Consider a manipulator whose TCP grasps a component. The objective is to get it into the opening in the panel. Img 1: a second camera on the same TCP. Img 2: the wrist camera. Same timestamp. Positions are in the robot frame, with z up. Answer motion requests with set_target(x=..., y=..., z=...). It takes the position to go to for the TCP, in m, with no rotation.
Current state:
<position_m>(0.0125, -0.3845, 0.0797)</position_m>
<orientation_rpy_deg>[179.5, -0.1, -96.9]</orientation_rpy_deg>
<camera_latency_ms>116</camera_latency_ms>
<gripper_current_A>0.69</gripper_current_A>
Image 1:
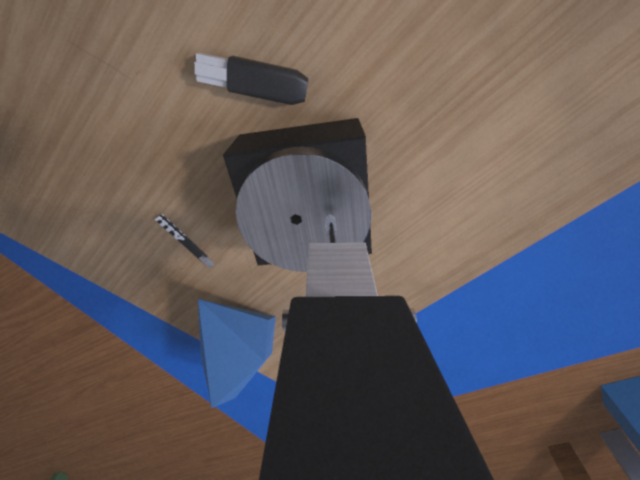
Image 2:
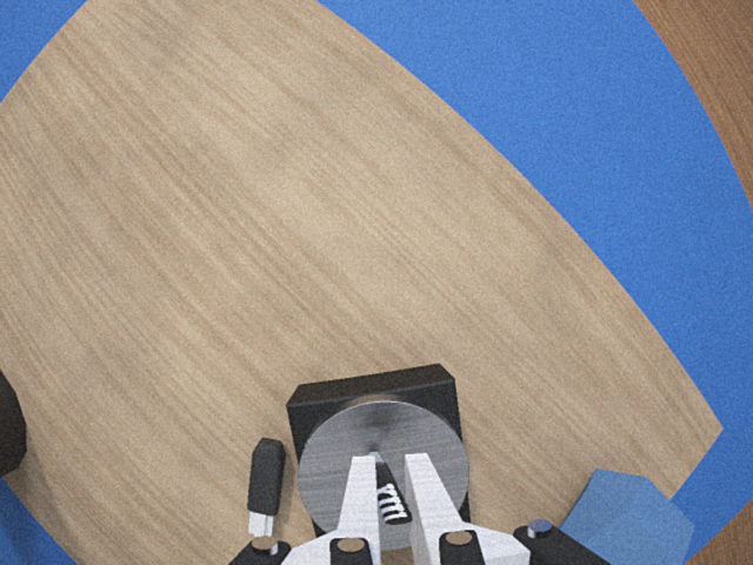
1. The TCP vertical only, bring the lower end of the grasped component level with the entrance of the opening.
set_target(x=0.0125, y=-0.3845, z=0.0748)
